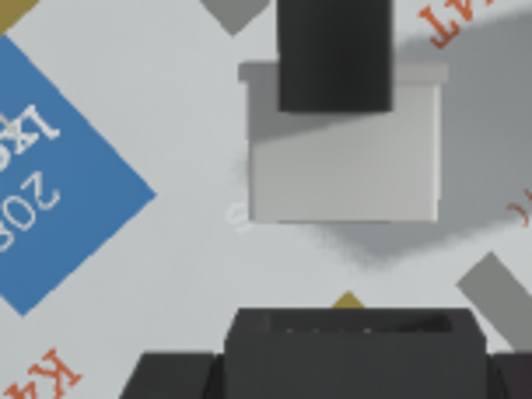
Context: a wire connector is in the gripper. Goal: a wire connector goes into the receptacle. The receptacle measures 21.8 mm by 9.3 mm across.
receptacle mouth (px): (355, 322)
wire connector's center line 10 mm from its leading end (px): (343, 129)
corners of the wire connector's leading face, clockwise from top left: (255, 209), (433, 210), (438, 224), (248, 223)
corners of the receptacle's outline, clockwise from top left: (262, 313), (446, 313), (455, 332), (255, 332)
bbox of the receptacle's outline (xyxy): [255, 313, 455, 332]
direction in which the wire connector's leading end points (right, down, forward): [0.00, 0.99, 0.16]
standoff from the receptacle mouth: 11.9 mm

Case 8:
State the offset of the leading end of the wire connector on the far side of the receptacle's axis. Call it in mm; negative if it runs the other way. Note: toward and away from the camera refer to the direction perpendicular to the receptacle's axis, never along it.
1.9

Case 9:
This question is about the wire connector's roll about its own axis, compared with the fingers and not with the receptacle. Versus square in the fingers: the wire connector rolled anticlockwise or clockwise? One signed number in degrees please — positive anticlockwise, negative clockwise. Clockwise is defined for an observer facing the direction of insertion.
0.0
